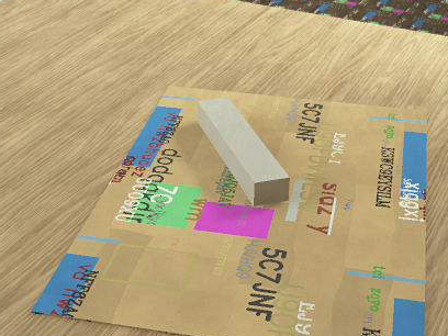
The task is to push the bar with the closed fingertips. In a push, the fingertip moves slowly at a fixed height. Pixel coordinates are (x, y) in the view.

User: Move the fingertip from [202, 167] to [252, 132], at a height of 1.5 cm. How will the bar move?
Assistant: It slides along with almost no turn.
